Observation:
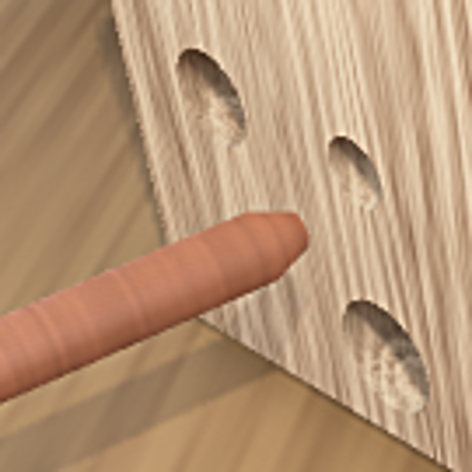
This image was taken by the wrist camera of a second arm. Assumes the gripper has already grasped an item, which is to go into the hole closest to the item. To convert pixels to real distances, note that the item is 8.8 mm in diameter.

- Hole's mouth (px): (355, 173)
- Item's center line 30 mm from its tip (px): (68, 330)
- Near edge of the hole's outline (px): (372, 163)
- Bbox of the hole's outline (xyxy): [328, 136, 382, 210]
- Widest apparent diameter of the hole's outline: 82 px
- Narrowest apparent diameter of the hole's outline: 40 px
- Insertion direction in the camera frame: [0.68, -0.49, 0.55]
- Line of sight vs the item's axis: 70.1°
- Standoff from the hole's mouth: 9 mm
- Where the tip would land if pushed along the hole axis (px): (360, 195)
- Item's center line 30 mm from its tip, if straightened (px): (91, 348)
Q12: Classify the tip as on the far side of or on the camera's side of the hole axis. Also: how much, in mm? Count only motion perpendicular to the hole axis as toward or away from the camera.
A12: Far side, 2 mm
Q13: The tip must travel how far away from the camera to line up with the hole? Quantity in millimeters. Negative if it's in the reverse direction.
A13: -2
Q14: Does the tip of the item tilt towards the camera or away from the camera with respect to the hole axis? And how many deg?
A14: Towards, 7.9°
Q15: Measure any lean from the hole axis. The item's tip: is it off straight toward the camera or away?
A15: Toward, by 7.9°.
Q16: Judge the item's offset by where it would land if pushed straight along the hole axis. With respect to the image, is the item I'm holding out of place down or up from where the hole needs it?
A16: down
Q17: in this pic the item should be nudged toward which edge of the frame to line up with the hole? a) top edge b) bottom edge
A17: a
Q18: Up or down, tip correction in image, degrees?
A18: Up 5.7°
